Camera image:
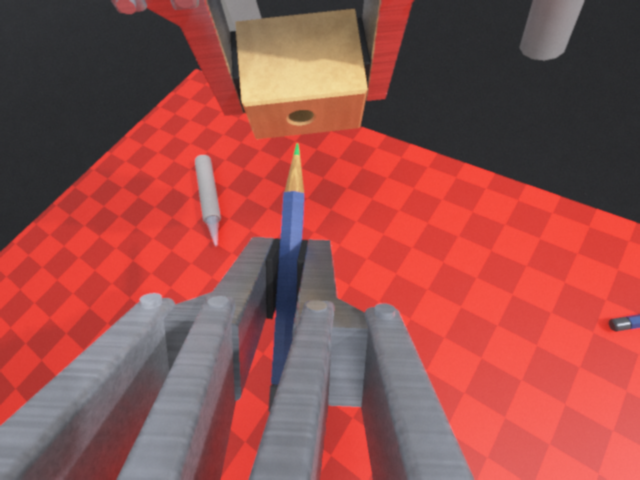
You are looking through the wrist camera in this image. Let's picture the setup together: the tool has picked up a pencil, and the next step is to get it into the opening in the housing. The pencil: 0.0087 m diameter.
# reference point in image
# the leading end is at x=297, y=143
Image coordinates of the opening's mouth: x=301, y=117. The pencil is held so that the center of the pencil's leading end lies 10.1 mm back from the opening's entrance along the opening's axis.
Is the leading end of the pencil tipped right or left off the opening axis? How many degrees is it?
9 degrees right
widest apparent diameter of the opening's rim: 25 px
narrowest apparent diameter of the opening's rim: 13 px
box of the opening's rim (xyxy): [288, 111, 314, 124]
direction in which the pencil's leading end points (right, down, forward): [0.04, -0.98, 0.20]
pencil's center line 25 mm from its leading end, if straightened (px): x=304, y=207
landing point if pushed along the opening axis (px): x=294, y=119
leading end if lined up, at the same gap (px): x=304, y=142
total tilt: 9 degrees
